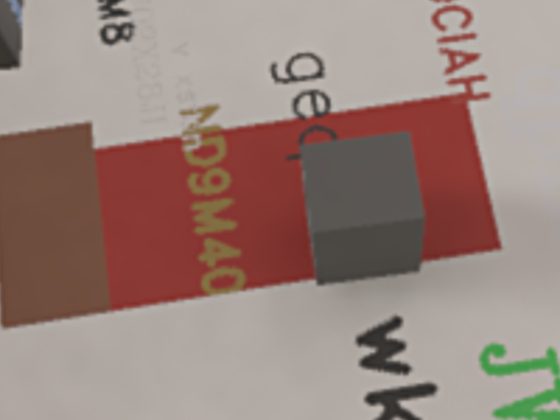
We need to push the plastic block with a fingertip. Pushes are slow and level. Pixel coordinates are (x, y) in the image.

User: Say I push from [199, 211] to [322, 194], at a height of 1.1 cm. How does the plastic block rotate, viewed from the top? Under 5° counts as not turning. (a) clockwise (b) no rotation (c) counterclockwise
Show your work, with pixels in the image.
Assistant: In the image, it goes mostly right.
The center of mass is at [361, 210]. Projected to the push's height, it's at [362, 221].
The push's line passes above the center of mass.
Pushing right, above the center of mass, turns it clockwise.
Answer: a
